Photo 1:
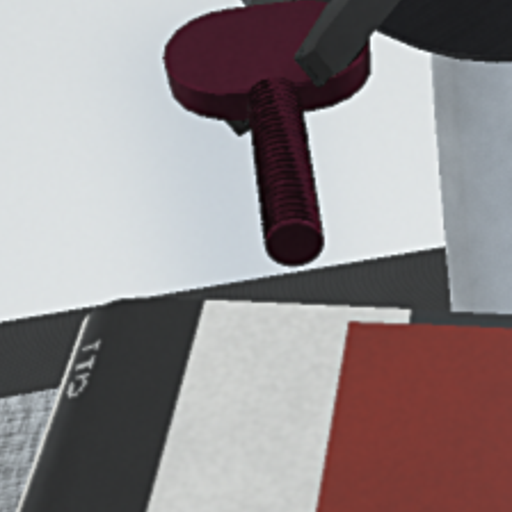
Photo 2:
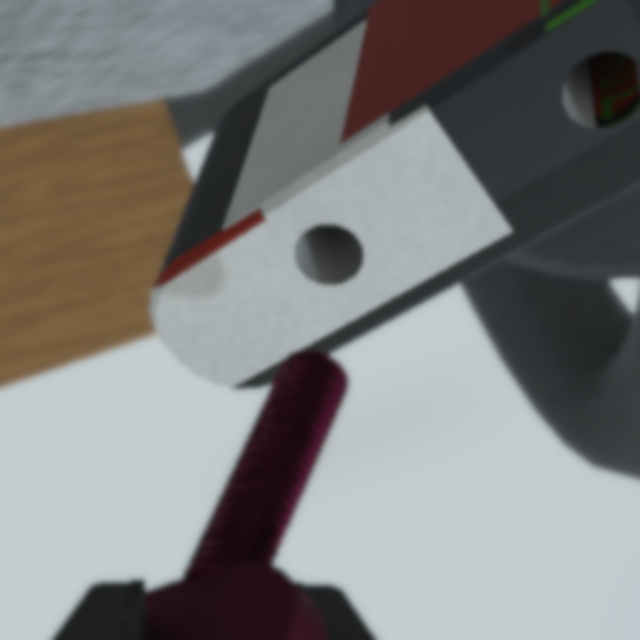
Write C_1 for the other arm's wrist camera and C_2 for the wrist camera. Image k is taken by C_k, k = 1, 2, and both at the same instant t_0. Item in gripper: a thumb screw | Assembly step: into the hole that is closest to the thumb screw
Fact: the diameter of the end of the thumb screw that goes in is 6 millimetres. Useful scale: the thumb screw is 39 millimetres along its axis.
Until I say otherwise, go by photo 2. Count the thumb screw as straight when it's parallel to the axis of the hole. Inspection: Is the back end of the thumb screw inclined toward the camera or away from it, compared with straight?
The back end is inclined 10° away from the camera.
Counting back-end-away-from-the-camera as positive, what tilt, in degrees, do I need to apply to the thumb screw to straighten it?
-10 degrees
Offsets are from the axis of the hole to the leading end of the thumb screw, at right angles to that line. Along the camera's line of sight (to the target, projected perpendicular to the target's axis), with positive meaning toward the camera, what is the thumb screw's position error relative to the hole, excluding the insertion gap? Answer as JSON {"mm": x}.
{"mm": -3.4}
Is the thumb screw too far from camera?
Yes
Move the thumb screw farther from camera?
No
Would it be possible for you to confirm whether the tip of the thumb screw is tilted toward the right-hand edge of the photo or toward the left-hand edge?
It is tilted toward the right-hand edge.
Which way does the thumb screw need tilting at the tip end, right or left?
Left
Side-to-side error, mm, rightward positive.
0.9 mm
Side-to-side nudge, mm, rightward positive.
-0.9 mm
